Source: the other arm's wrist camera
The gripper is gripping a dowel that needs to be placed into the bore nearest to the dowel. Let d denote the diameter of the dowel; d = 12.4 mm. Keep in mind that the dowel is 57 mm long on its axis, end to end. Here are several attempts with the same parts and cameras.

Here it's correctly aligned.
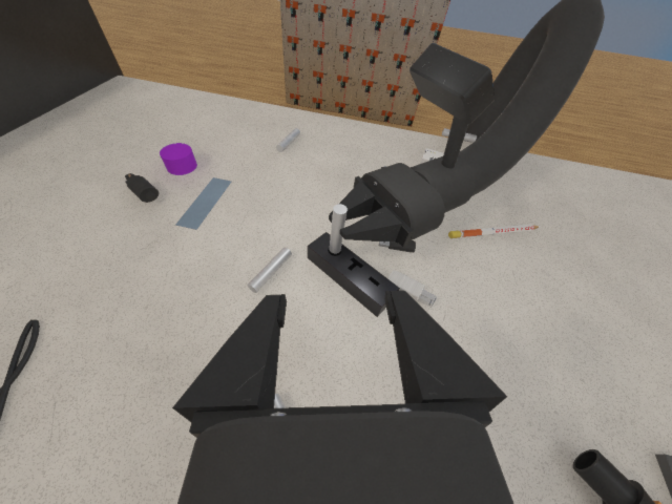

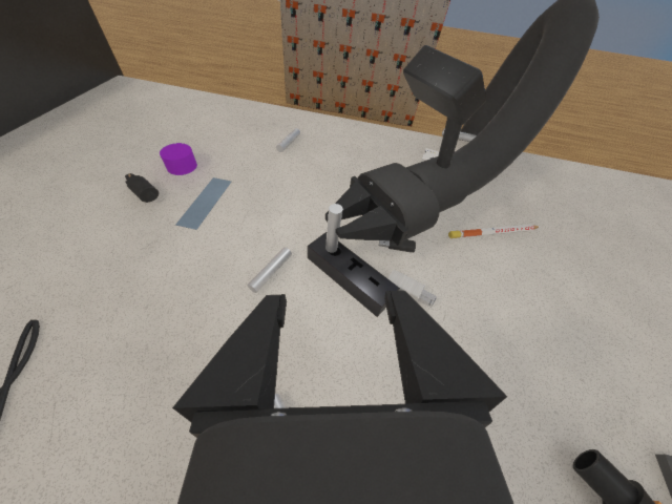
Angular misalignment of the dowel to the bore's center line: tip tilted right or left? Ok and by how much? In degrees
0°
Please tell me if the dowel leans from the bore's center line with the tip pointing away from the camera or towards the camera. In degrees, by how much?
0°
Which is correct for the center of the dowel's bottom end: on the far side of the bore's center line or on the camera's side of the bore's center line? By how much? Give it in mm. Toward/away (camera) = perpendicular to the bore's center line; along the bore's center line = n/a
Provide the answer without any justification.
far side, 2.6 mm
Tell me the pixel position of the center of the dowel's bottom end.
[331, 247]
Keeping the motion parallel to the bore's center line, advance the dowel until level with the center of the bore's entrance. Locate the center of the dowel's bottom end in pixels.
[331, 248]
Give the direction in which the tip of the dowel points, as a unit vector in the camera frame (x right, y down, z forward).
[-0.07, 0.61, 0.79]

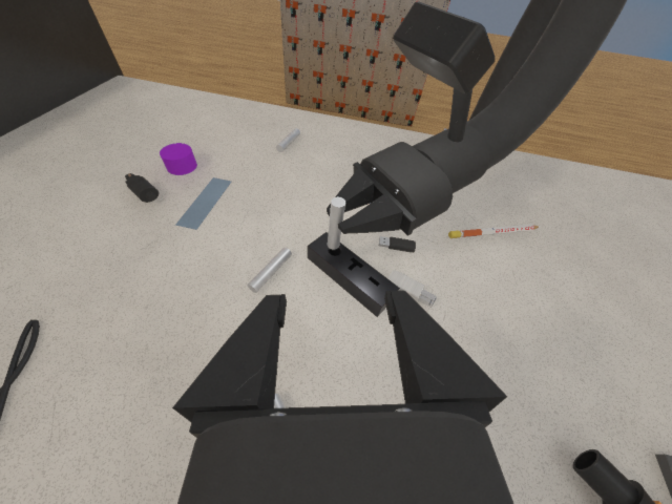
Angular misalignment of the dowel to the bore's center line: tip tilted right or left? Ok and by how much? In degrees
0°
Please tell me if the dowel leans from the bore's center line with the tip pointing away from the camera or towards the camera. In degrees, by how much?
0°
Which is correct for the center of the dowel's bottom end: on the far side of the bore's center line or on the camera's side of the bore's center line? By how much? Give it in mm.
camera's side, 3.8 mm
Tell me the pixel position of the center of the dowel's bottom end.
[333, 244]
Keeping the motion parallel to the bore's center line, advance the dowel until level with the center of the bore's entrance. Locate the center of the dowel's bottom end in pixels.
[332, 252]
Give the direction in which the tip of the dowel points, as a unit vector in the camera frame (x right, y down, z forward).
[-0.07, 0.61, 0.79]

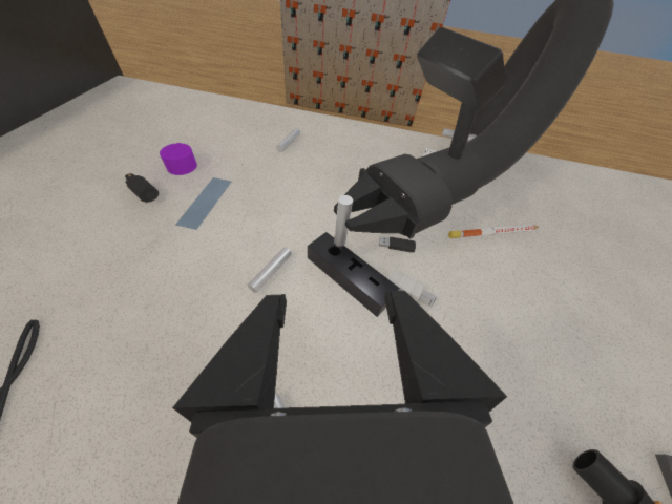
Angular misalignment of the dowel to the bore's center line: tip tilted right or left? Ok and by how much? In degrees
0°
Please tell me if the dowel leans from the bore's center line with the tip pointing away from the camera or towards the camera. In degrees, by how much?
0°
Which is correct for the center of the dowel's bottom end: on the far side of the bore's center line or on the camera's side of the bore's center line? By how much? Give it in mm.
far side, 3.3 mm
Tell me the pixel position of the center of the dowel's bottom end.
[339, 241]
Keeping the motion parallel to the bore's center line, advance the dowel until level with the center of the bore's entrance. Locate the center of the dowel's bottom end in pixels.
[338, 248]
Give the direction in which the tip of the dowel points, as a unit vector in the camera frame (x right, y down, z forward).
[-0.07, 0.61, 0.79]

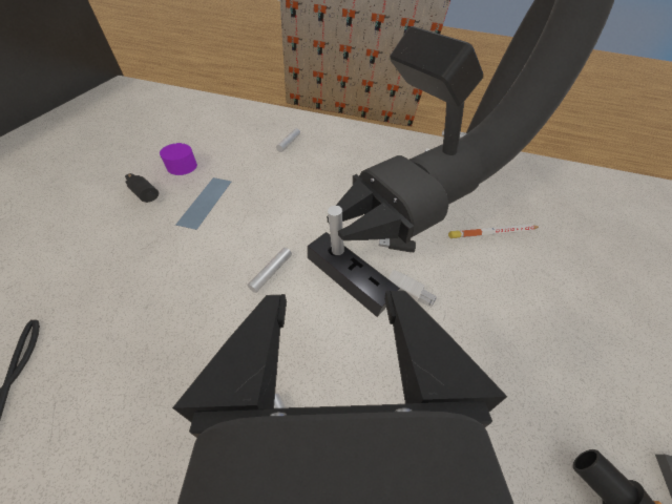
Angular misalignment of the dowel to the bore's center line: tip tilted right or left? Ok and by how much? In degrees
right, 8°
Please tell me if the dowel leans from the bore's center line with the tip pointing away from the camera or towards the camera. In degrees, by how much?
away, 1°
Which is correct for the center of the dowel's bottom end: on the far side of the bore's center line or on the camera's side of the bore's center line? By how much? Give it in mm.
camera's side, 3.8 mm
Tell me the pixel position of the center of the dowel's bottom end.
[337, 250]
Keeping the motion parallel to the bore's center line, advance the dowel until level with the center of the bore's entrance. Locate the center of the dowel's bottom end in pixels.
[337, 253]
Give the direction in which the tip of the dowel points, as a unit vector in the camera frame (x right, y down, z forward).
[0.06, 0.61, 0.79]

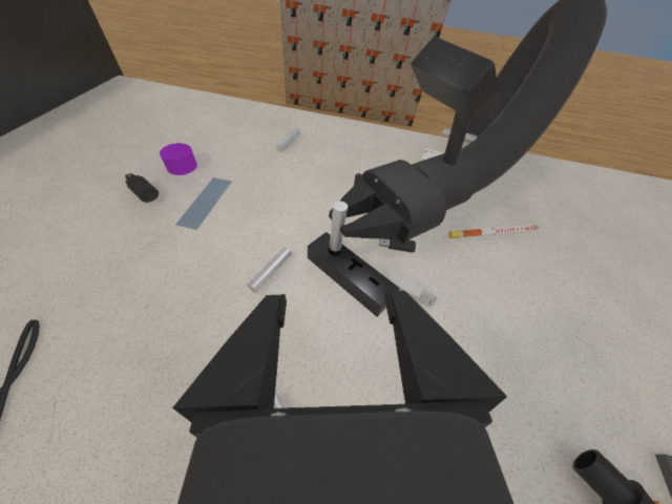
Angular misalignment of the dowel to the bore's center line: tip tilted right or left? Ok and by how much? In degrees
0°
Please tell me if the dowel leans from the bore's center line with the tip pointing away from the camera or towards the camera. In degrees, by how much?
0°
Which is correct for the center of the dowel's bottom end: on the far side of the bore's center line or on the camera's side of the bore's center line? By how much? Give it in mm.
0.0 mm
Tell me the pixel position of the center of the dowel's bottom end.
[335, 246]
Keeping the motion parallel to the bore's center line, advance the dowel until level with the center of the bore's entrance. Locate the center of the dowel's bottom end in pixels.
[334, 250]
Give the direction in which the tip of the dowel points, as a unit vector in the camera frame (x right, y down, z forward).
[-0.07, 0.61, 0.79]

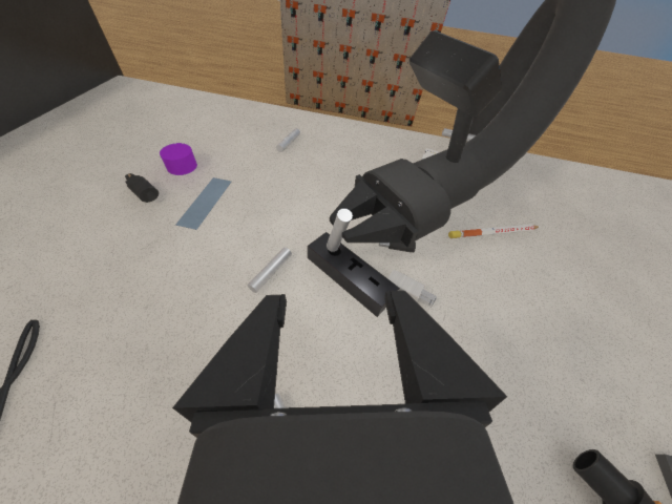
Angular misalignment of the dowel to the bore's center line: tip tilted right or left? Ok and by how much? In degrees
left, 7°
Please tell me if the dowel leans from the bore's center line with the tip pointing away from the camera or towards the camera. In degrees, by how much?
away, 10°
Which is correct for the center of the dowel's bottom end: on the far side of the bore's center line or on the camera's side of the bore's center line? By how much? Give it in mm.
camera's side, 2.2 mm
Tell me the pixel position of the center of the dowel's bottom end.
[332, 246]
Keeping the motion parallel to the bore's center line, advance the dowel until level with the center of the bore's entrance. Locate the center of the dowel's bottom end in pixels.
[331, 251]
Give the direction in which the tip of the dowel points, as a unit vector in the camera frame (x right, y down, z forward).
[-0.18, 0.45, 0.88]

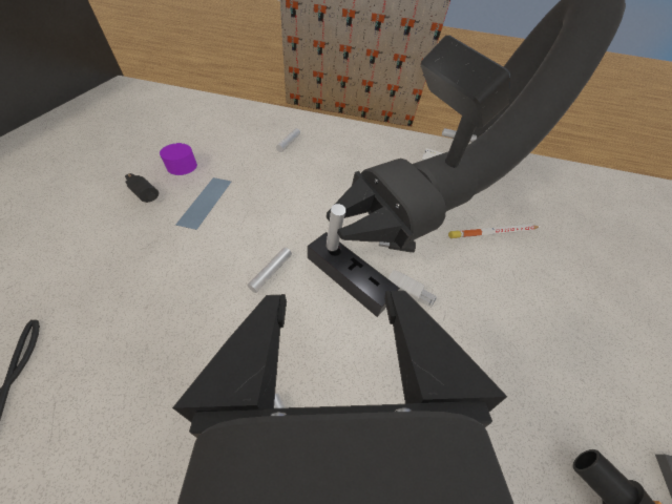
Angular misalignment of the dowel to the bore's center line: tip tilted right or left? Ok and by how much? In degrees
left, 2°
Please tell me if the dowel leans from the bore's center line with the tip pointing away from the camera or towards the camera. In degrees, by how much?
away, 6°
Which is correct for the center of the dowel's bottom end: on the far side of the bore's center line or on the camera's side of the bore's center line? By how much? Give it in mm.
camera's side, 2.4 mm
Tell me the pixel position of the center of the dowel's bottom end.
[332, 245]
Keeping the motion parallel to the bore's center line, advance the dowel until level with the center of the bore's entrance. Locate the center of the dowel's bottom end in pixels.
[331, 251]
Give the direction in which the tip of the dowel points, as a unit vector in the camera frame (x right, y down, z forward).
[-0.09, 0.52, 0.85]
